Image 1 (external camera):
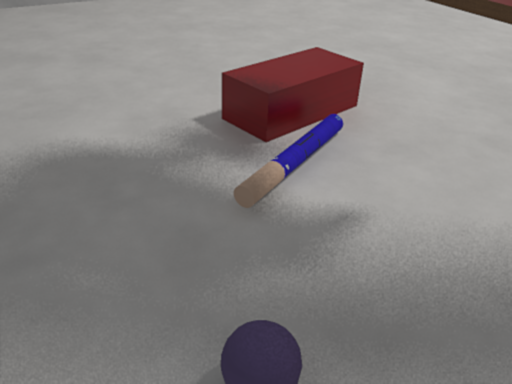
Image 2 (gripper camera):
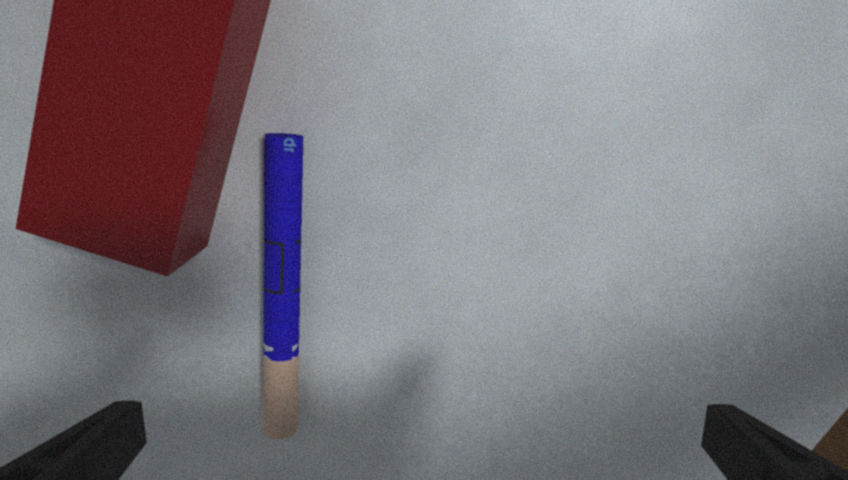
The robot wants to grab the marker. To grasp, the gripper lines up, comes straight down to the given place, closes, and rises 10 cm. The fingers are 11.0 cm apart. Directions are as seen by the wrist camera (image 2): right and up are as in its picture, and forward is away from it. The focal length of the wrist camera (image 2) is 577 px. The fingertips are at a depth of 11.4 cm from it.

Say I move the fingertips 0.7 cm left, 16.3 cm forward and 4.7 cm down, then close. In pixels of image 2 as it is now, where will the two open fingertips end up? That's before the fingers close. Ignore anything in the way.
(295, 412) and (525, 414)

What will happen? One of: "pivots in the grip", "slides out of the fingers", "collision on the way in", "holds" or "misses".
collision on the way in
